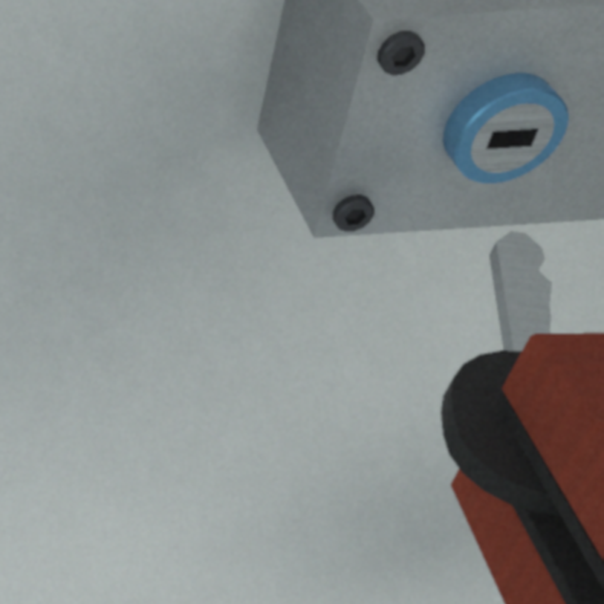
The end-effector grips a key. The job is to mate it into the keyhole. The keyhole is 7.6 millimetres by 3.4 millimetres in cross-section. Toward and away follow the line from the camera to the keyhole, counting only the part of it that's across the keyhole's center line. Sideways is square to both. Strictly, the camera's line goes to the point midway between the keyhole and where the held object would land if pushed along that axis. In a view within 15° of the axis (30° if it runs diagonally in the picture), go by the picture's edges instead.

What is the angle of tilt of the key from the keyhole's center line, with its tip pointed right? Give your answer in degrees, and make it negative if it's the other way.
14

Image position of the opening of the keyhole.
(512,138)

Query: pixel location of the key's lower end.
(514,238)

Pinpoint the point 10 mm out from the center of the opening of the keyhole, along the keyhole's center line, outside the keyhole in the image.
(539,172)

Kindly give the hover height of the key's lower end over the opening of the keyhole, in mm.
24.9

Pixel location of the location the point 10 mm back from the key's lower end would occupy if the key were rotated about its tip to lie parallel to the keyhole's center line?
(544,279)

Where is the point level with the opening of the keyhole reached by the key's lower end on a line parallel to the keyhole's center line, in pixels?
(449,150)
